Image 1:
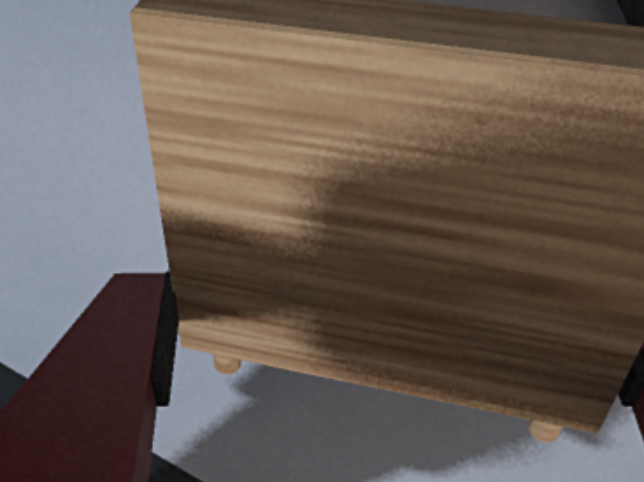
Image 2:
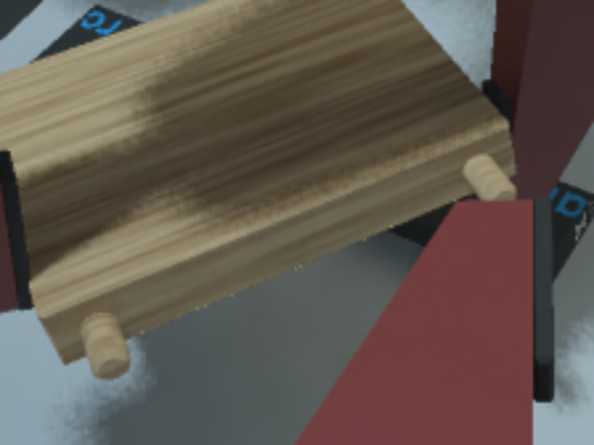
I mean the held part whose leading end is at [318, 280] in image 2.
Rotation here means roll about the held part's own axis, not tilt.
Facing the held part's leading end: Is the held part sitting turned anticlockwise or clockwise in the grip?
anticlockwise
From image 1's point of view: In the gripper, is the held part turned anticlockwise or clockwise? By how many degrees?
clockwise, 15 deg
